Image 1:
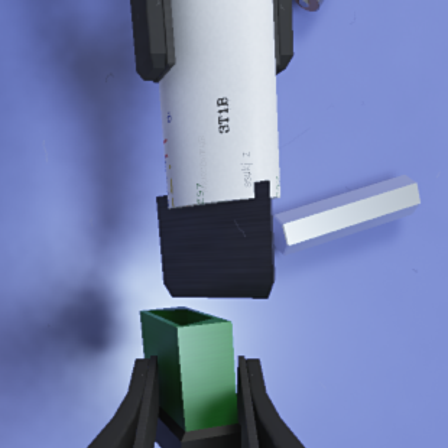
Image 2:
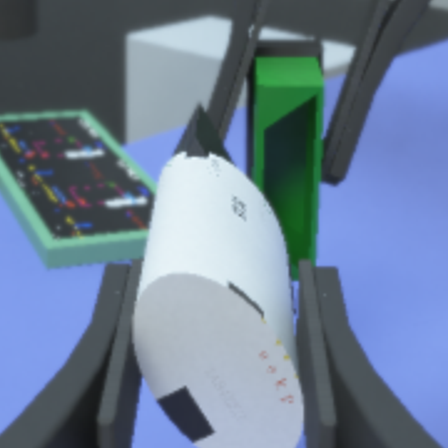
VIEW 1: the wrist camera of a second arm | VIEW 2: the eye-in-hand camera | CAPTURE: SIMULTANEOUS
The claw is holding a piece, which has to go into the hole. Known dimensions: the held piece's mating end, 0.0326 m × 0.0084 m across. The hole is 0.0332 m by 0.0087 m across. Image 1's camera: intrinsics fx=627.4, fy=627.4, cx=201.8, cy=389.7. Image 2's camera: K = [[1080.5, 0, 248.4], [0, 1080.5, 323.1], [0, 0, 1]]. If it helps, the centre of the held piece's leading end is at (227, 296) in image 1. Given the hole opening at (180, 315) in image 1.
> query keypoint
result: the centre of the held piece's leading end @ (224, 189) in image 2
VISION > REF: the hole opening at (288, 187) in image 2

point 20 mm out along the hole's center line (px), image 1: (173, 221)
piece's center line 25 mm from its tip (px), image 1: (220, 178)
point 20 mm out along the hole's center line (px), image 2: (293, 230)
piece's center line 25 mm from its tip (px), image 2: (223, 246)
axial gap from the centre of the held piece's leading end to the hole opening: 3.2 mm
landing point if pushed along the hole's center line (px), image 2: (224, 183)
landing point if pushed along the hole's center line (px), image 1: (228, 310)
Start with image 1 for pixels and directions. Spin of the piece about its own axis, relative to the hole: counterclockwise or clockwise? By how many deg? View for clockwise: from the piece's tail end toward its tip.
29° counterclockwise
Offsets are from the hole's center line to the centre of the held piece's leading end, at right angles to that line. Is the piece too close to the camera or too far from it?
Too far
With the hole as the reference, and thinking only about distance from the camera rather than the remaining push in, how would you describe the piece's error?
Further from the camera than the target
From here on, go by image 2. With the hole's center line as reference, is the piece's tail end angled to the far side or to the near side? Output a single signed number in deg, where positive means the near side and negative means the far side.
0
